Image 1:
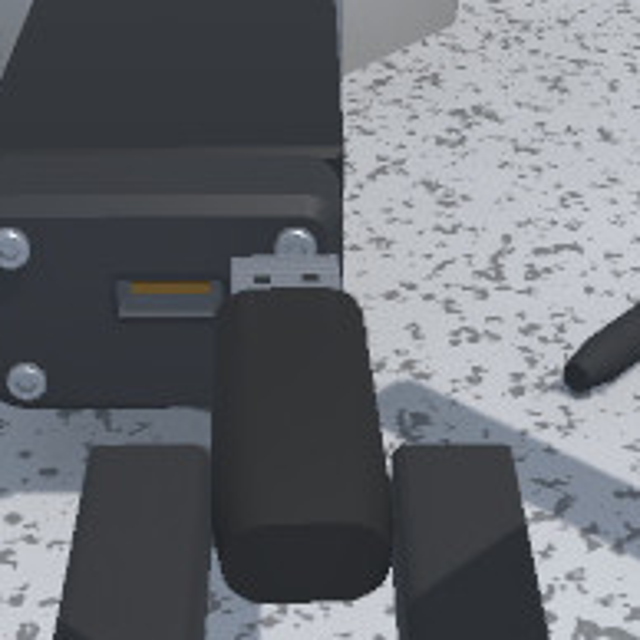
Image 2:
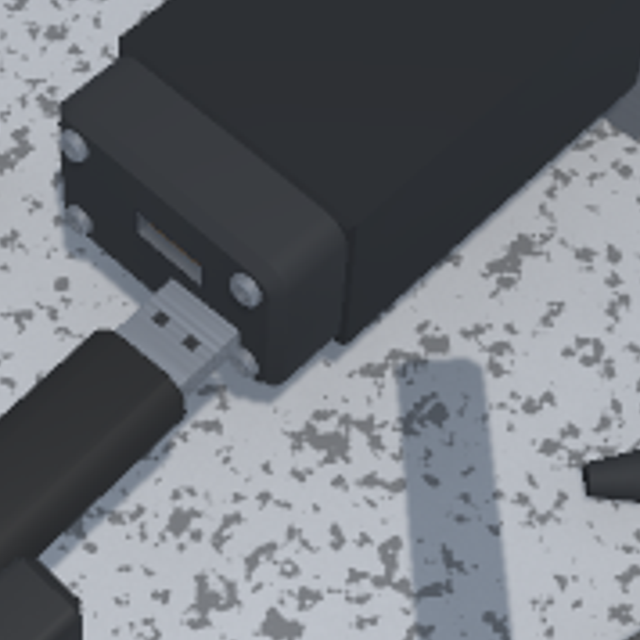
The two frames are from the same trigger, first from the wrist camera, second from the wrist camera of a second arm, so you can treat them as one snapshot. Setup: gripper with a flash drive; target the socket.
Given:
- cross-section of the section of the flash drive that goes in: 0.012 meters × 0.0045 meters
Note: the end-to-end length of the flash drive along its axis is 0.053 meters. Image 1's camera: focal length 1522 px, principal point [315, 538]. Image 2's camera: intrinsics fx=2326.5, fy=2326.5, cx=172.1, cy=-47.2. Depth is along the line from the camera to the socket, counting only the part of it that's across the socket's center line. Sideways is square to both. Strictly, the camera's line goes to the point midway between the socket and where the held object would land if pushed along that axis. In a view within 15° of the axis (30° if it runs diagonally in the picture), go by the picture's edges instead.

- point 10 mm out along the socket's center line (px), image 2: [116, 292]
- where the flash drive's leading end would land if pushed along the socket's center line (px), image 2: [242, 281]
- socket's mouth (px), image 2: [169, 249]
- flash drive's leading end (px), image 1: [284, 272]
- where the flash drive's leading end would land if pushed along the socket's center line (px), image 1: [284, 245]
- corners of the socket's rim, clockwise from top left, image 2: [137, 212], [201, 266], [201, 286], [138, 232]
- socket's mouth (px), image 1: [170, 298]
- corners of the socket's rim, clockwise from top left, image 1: [116, 279], [221, 279], [223, 316], [119, 316]
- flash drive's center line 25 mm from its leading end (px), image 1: [293, 389]
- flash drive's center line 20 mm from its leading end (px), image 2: [99, 411]
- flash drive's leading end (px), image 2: [205, 312]
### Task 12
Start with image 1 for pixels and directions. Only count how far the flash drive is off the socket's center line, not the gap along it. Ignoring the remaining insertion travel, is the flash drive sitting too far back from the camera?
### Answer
No.
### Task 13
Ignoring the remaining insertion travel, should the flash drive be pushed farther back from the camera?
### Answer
Yes.
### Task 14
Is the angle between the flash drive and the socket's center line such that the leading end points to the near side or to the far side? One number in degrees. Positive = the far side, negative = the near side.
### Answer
+0.4
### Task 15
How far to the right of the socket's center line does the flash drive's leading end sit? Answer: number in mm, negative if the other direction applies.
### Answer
+13.0
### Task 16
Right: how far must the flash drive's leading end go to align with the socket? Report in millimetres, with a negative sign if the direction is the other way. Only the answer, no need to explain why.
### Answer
-13.0
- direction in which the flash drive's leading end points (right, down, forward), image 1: [-0.05, -0.61, 0.79]
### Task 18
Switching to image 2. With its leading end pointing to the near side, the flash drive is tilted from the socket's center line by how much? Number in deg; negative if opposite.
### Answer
-1.1
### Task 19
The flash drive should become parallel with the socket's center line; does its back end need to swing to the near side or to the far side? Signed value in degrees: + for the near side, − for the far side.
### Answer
-1.1
